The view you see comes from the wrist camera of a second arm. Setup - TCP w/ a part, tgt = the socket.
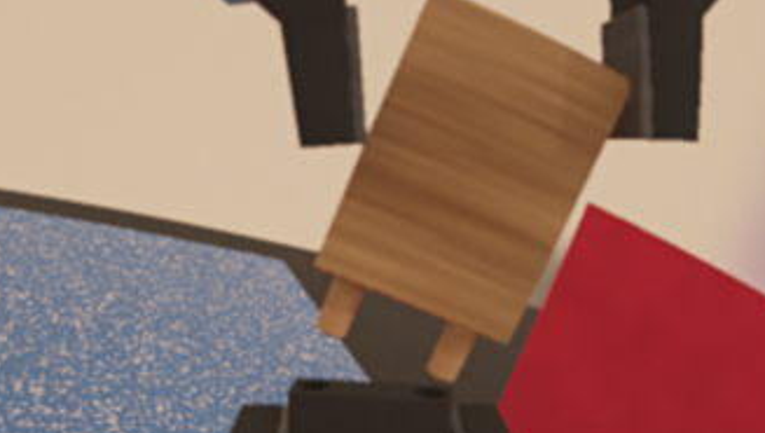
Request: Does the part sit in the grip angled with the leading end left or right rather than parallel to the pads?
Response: Left

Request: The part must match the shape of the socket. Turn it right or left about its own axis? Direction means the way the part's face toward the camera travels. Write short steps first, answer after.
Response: Across its leading end, its midline runs from (315, 326) to (453, 380)
Matched to the socket, that would run from (316, 324) to (453, 384)
So it's rolled about 7° right
So: Left

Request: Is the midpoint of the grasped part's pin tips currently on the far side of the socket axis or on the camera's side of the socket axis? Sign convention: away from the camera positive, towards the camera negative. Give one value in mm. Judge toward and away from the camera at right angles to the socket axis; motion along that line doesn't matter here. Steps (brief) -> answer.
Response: Leading end at (385, 353), socket at (371, 389)
Gap along the axis ≈ 8.2 mm
Pushed straight in, it lands at (384, 391)
Its miss has a component of 2.1 px towards the camera
Scale that way ≈ 1.67 px/mm
Offset = 2.1 / 1.67 = 1.3 mm
So: -1.3

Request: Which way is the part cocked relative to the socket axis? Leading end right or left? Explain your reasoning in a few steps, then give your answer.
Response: Leading end at (385, 353)
50 mm back along its center line: (488, 126)
If it were straight, that would be at (391, 104)
The difference has a component of 97.0 px right
At about 5.31 px/mm, that's 97.0 / 5.31 = 18.3 mm
Its back end leans asin(18.3 / 50) = 21° that way, so its leading end points left
So: Left
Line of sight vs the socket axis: 70°
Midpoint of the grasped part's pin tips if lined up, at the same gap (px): (372, 351)
